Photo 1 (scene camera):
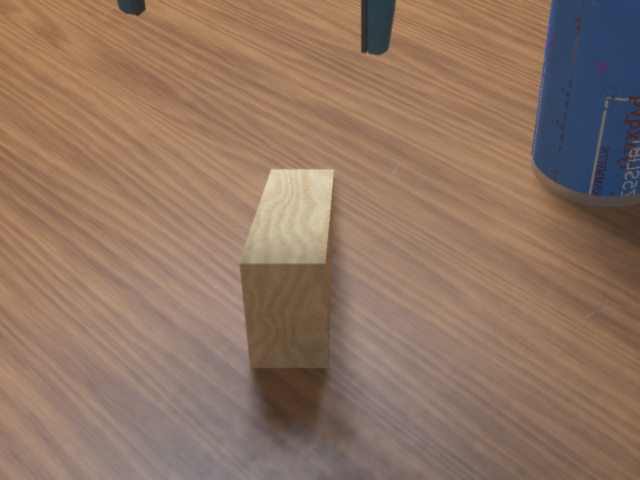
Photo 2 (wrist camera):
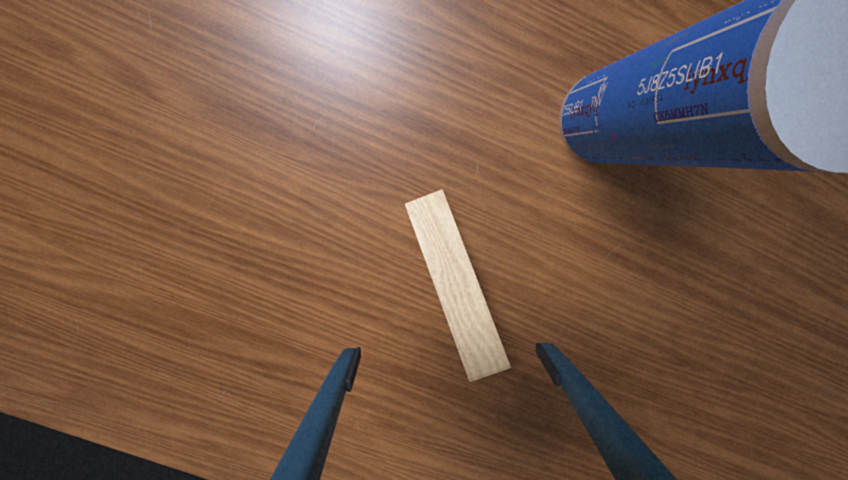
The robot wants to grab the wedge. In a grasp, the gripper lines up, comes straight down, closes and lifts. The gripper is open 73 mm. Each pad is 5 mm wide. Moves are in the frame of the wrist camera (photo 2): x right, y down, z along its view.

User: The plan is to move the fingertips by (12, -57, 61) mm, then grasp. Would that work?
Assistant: No

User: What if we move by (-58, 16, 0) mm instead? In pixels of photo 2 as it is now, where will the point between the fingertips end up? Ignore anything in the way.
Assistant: (309, 387)

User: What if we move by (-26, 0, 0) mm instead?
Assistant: (387, 348)

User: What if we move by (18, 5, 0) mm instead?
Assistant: (490, 360)

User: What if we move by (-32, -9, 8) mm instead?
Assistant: (375, 323)

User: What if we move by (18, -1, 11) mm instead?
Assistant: (486, 338)

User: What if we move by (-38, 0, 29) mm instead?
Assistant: (367, 331)
